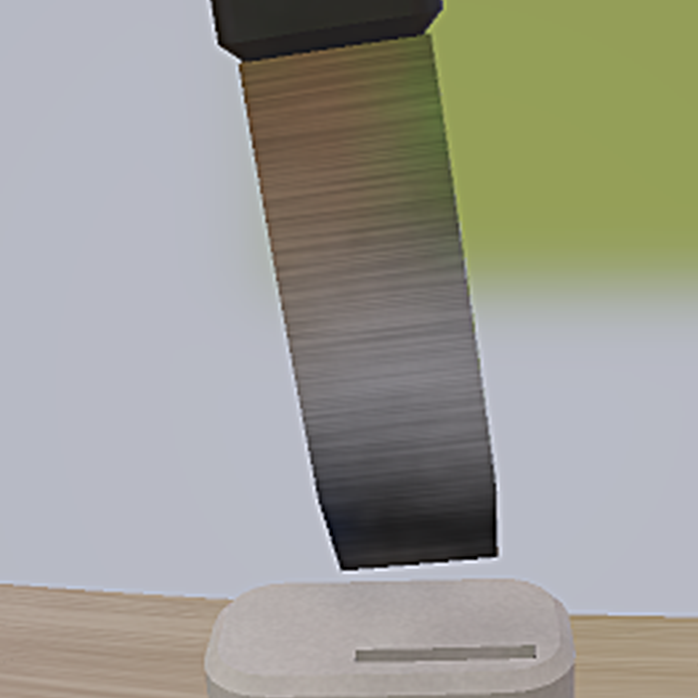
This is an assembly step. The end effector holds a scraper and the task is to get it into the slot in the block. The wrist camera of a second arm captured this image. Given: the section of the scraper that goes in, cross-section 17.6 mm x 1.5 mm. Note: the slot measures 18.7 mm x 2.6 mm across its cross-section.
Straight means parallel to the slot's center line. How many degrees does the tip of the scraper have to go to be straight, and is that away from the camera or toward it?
2°, away from the camera
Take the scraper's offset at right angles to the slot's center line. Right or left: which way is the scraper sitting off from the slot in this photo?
left
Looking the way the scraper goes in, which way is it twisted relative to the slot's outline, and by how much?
Clockwise, 6°
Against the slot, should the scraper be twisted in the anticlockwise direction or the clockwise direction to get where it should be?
anticlockwise
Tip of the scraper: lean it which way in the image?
Left
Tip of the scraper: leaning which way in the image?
Right
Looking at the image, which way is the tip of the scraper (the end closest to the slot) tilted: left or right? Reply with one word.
right
